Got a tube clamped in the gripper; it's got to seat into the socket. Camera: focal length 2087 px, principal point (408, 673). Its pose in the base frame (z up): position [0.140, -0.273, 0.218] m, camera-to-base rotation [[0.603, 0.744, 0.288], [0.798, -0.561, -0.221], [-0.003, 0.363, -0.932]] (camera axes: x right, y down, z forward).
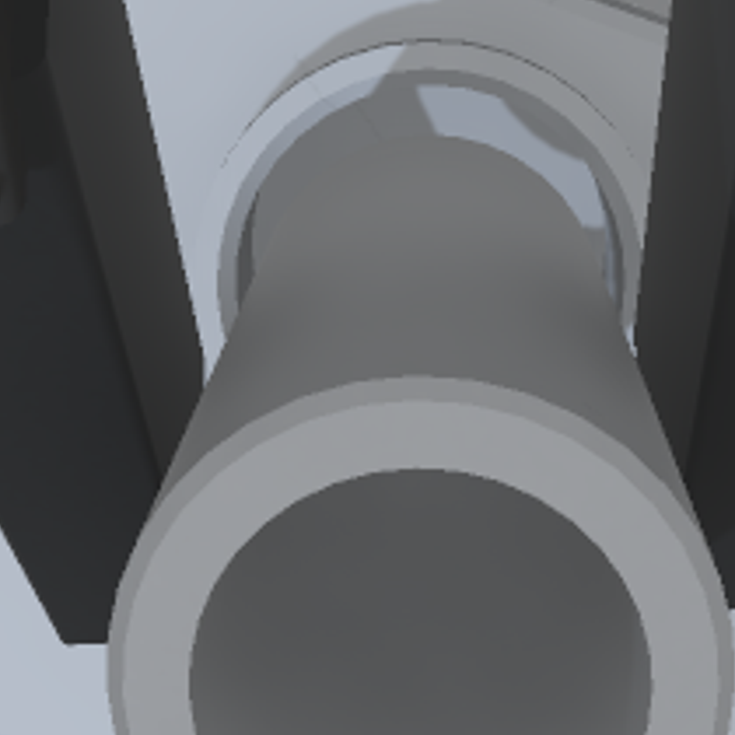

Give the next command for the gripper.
It's lined up and straight, so slide it straight in.
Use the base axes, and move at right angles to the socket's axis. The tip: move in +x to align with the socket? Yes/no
no
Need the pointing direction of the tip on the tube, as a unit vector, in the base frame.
[0.00, 0.01, -1.00]
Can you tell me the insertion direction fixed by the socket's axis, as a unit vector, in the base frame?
[0.00, 0.00, -1.00]
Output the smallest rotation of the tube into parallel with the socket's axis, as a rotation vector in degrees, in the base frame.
[-1, 0, 0]
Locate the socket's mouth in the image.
(430, 289)
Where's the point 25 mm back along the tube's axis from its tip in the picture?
(427, 377)
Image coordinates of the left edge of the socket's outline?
(234, 289)
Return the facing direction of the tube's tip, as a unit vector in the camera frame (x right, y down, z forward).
[0.01, -0.37, 0.93]
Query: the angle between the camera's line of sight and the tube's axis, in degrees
12
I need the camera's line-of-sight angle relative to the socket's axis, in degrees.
11
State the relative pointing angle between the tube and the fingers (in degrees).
46
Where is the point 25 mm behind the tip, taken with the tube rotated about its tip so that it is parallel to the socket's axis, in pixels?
(431, 376)
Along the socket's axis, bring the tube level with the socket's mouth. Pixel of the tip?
(428, 304)
